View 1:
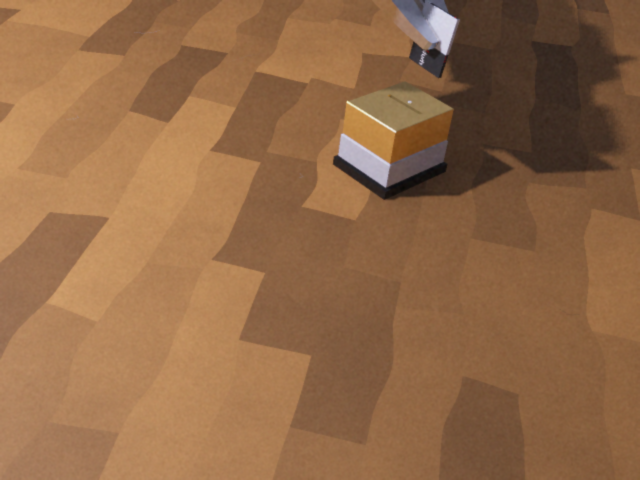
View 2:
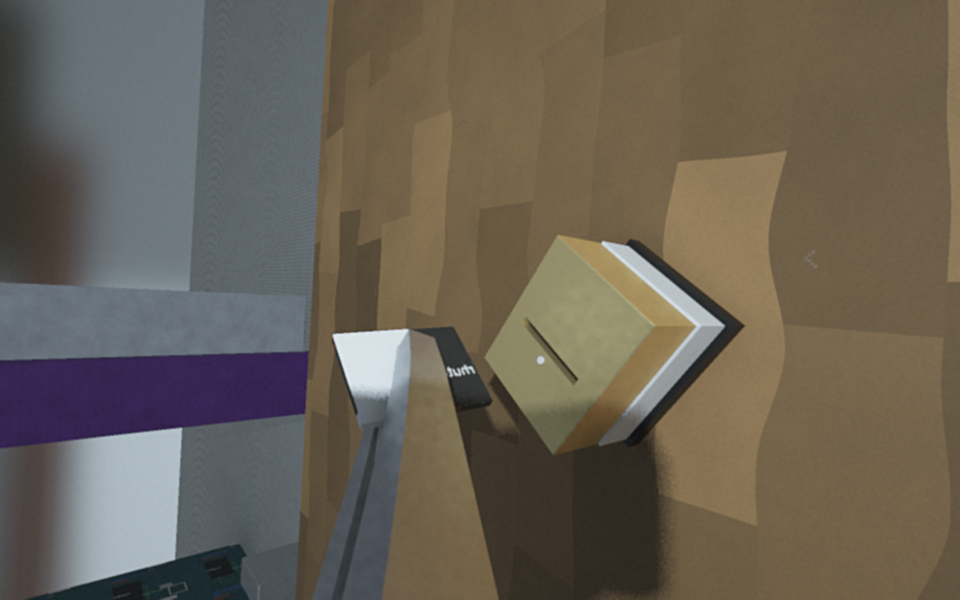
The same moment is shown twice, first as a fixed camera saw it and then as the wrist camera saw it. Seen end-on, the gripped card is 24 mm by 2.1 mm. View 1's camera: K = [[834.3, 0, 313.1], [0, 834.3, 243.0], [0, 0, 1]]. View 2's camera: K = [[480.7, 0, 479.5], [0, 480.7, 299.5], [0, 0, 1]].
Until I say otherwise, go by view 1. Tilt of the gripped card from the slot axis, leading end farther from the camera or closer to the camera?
Closer

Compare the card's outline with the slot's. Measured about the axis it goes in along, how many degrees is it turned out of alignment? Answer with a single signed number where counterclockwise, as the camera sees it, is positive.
-5 degrees

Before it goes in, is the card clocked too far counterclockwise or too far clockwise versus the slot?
clockwise

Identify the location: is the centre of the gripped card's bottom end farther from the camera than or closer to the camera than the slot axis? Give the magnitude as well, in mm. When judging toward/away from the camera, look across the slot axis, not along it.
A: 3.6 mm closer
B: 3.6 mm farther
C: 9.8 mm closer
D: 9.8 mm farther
B

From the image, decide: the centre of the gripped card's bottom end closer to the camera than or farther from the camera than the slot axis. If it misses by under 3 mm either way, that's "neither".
Farther

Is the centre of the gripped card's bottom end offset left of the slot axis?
No

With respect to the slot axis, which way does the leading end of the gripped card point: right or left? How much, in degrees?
6 degrees left

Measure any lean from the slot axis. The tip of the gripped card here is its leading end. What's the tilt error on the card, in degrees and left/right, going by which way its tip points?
6° left
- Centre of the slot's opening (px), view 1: (404, 104)
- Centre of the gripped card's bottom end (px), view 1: (424, 68)
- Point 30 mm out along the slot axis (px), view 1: (413, 53)
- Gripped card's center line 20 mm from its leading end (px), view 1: (435, 32)
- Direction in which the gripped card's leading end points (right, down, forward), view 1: [-0.21, 0.80, 0.57]
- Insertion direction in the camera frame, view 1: [-0.09, 0.78, 0.62]
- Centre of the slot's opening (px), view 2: (548, 349)
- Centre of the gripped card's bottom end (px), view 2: (471, 363)
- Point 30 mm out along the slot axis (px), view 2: (460, 352)
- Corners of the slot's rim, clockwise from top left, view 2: (525, 316), (578, 379), (573, 385), (521, 323)
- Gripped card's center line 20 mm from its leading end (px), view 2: (397, 372)
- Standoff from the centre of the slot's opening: 21.0 mm
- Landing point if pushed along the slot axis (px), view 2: (529, 360)
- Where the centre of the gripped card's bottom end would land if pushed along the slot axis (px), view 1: (417, 103)

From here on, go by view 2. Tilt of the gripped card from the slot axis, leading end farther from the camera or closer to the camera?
Closer

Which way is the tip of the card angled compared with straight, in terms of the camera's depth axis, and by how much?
Toward the camera, 7°
